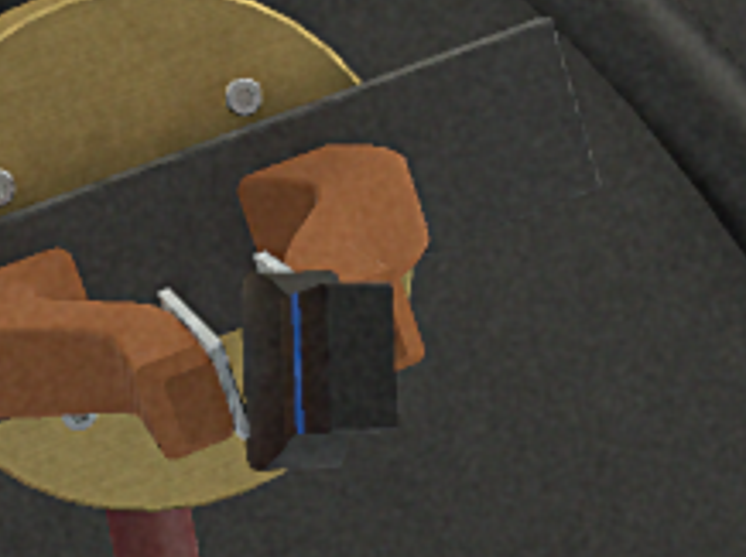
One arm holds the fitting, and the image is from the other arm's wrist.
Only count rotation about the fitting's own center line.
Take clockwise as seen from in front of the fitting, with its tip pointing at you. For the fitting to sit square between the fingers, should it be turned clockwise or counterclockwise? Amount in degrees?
Counterclockwise, 20°

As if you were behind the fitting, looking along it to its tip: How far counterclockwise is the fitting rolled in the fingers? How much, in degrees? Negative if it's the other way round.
20

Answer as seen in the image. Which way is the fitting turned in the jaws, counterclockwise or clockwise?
Clockwise

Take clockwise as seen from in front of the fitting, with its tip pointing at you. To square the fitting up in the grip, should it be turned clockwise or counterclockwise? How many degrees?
Counterclockwise, 20°
